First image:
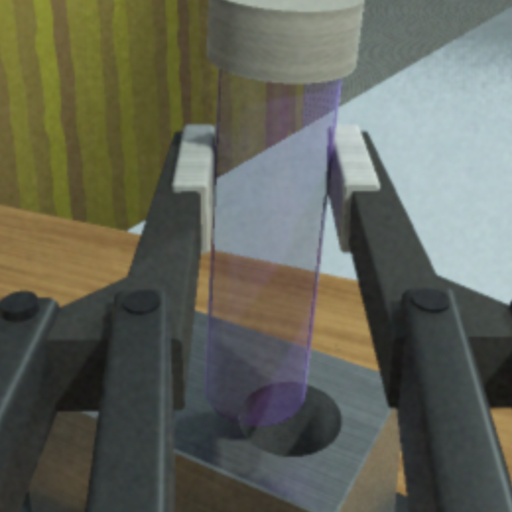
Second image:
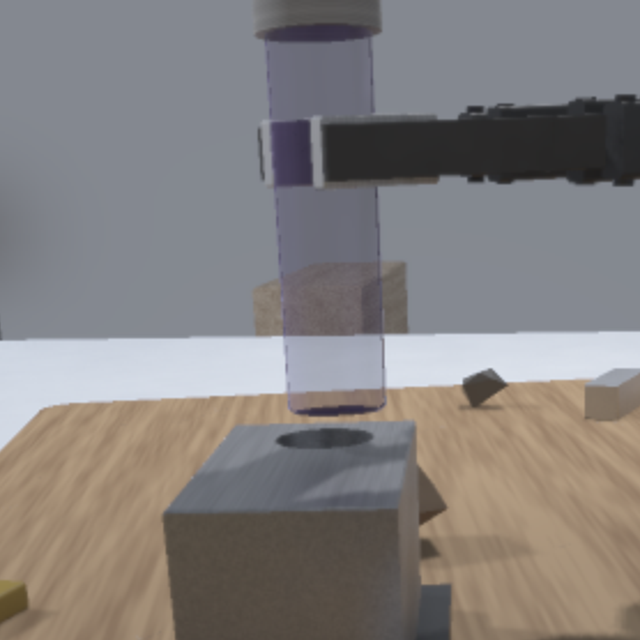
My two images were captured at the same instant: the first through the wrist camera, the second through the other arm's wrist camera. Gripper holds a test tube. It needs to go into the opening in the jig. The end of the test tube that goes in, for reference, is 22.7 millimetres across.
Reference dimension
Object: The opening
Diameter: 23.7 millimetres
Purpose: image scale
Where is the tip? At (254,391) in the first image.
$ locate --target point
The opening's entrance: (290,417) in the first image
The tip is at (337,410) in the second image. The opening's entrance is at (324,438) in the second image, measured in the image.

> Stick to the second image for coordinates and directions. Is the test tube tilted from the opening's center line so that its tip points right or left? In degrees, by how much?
0°
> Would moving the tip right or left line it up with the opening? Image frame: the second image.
Left
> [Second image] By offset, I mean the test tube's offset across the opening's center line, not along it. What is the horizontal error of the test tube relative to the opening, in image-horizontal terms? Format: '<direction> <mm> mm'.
right 3.4 mm
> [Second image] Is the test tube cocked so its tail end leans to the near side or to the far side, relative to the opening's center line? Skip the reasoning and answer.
Far side
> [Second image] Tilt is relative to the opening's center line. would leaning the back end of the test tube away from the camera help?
no
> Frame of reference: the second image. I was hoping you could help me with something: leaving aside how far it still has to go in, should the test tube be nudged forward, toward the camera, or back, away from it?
back
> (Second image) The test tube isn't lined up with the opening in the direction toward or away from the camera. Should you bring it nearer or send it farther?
Farther
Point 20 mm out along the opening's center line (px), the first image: (291,346)
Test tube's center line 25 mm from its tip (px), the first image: (262,300)
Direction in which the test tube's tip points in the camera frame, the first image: [-0.06, 0.91, 0.41]
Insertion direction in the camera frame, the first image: [0.00, 0.92, 0.39]
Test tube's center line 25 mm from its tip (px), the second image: (331,298)
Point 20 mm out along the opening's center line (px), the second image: (319,352)
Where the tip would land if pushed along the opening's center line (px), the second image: (339,444)
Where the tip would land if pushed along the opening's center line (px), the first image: (254,418)
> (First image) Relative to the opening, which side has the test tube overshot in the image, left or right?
Left
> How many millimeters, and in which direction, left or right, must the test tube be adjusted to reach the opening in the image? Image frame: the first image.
8.2 mm, right
